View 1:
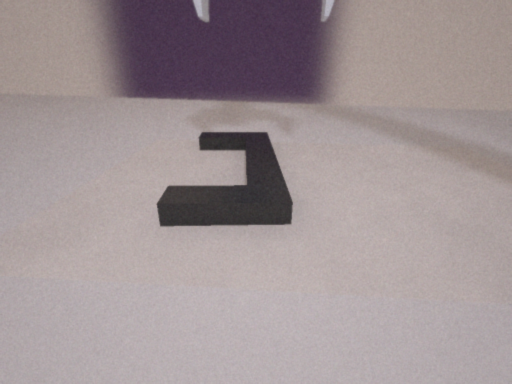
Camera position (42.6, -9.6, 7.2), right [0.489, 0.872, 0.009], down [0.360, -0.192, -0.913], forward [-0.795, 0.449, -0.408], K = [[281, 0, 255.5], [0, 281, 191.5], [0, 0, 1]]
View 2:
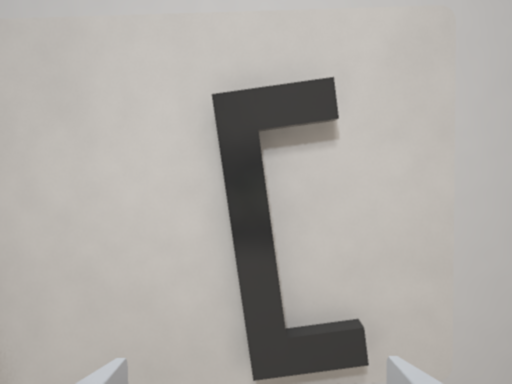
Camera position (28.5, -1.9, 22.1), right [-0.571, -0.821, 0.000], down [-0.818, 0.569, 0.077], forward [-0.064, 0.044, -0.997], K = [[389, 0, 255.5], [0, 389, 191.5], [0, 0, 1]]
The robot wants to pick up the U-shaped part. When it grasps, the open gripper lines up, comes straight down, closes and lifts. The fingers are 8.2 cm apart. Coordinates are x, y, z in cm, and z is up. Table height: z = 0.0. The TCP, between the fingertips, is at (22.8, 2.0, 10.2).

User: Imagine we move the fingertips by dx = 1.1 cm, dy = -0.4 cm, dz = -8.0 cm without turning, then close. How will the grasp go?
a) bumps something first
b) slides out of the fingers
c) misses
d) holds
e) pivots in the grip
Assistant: c

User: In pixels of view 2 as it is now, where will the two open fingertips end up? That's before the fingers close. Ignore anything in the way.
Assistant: (171, 275) and (329, 274)

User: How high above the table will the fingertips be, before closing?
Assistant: 2.2 cm

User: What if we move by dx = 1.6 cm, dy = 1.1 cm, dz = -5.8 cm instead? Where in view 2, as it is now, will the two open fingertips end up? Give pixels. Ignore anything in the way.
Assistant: (130, 297) and (305, 296)

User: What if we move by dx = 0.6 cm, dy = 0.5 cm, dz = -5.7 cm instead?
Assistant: (151, 309) and (328, 308)

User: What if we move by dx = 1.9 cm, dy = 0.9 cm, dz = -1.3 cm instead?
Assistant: (87, 332) and (321, 330)

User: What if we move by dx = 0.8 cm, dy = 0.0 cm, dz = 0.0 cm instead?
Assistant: (113, 364) and (372, 362)

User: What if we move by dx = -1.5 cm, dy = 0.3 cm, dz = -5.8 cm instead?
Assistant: (183, 340) and (357, 339)

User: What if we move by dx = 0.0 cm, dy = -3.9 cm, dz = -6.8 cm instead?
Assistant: (238, 260) and (405, 259)
